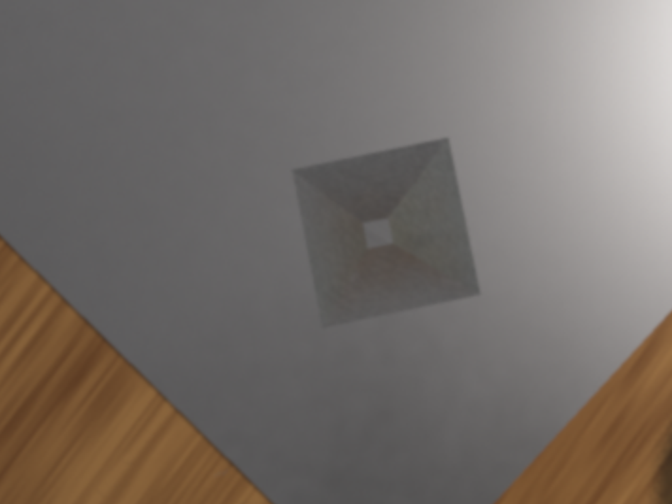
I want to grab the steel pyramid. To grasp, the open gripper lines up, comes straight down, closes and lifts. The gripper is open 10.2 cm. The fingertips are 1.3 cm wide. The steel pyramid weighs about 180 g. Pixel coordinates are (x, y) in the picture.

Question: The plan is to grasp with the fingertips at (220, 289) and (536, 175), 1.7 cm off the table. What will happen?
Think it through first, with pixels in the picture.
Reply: Way in: clear.
The fingers overlap it by 0.6 cm from their tips.
They meet a corner or a slope.
That's too steep for friction to hold.
Answer: It slips out of the fingers as they lift.
